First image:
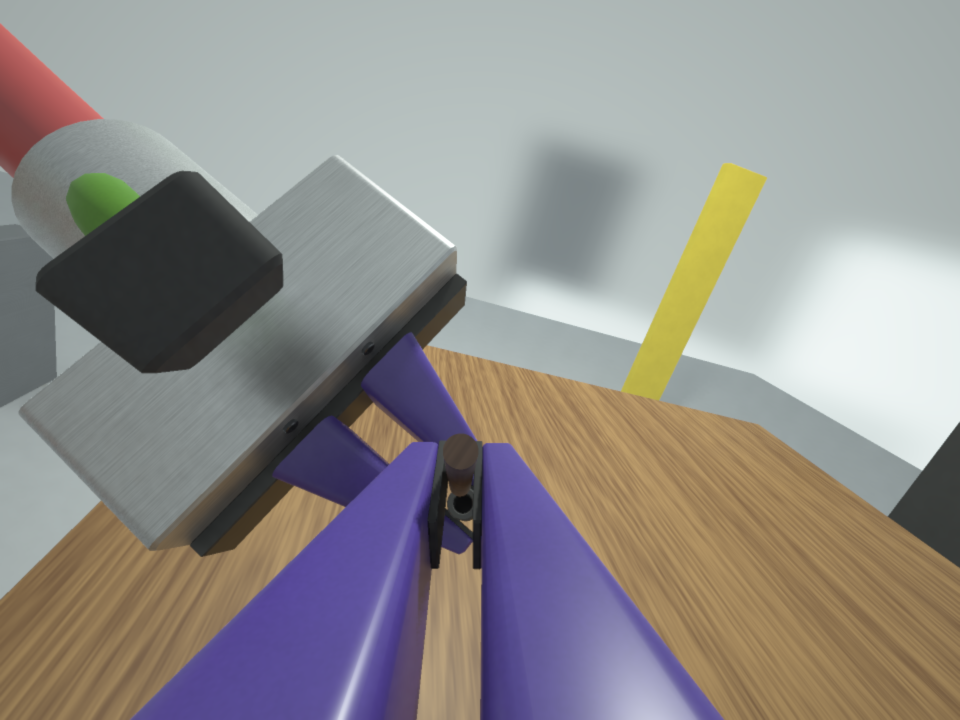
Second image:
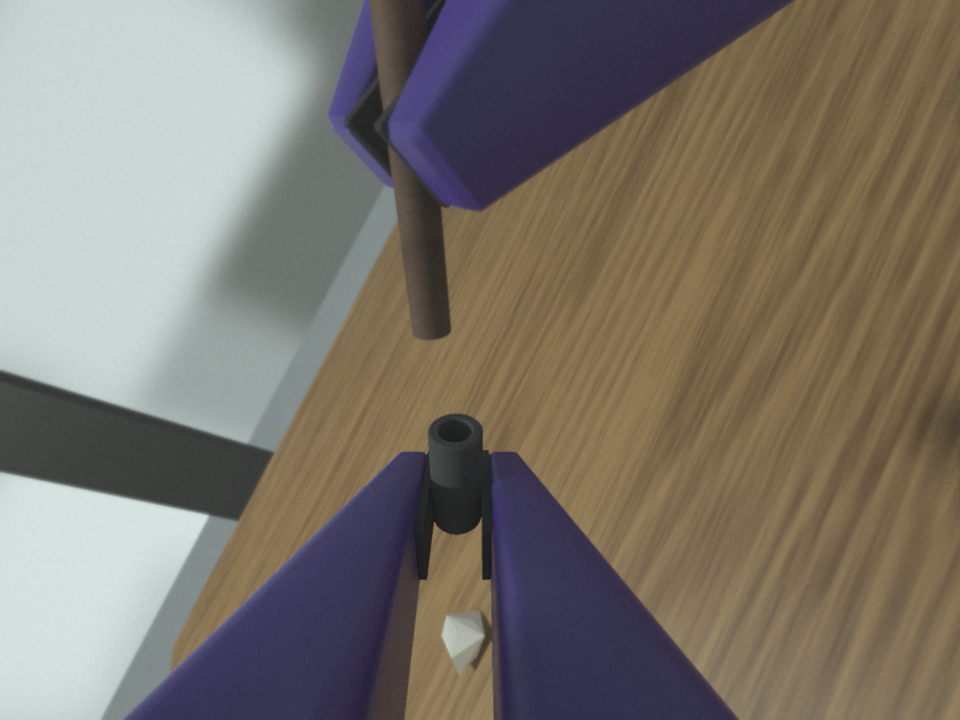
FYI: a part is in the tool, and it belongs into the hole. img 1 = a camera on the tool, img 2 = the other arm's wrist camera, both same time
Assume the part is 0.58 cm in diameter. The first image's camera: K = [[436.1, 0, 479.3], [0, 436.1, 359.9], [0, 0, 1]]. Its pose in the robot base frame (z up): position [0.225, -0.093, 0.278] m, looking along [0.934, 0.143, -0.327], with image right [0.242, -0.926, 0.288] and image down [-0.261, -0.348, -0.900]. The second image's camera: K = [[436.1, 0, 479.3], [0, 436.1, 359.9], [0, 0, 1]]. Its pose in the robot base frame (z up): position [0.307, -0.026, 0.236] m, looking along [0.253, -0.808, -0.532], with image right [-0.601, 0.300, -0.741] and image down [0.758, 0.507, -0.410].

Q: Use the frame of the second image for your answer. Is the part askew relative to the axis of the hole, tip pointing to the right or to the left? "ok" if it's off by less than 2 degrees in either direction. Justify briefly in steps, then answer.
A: Tip at (432, 331)
30 mm back along its center line: (407, 96)
If it were straight, that would be at (419, 96)
The difference has a component of 12.6 px to the left
At about 8.86 px/mm, that's 12.6 / 8.86 = 1.4 mm
Its rear end leans asin(1.4 / 30) = 3° that way, so its tip points to the right
Answer: Right
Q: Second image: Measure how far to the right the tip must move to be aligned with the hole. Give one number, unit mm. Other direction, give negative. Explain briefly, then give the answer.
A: Tip at (432, 331), hole at (455, 429)
Gap along the axis ≈ 21.1 mm
Pushed straight in, it lands at (437, 437)
Its miss has a component of 17.9 px to the left
Scale that way ≈ 5.66 px/mm
Offset = 17.9 / 5.66 = 3.2 mm
Answer: 3.2
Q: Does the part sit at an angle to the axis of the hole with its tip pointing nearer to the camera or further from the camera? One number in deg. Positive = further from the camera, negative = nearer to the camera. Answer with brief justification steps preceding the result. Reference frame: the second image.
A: If it were straight, the part would be seen about 62° from end-on
It's seen about 64° from end-on
Its rear end leans 64 - 62 = 2° further from the camera, so its tip points nearer to the camera
Answer: -2
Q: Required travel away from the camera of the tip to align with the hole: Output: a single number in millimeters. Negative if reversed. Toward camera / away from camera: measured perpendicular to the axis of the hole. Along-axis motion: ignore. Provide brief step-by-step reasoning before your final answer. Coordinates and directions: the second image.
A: Tip at (432, 331), hole at (455, 429)
Gap along the axis ≈ 21.1 mm
Pushed straight in, it lands at (437, 437)
Its miss has a component of 7.4 px nearer to the camera
Scale that way ≈ 3.78 px/mm
Offset = 7.4 / 3.78 = 2.0 mm
Answer: 2.0
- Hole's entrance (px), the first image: (462, 503)
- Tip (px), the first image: (460, 485)
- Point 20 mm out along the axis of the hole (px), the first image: (459, 499)
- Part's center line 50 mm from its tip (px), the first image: (460, 451)
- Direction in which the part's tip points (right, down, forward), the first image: [-0.04, 0.37, 0.93]
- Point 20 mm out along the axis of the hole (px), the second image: (452, 330)
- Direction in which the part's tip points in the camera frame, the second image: [0.04, 0.86, 0.50]
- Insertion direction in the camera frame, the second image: [-0.01, 0.85, 0.53]
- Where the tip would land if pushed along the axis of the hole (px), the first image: (463, 491)
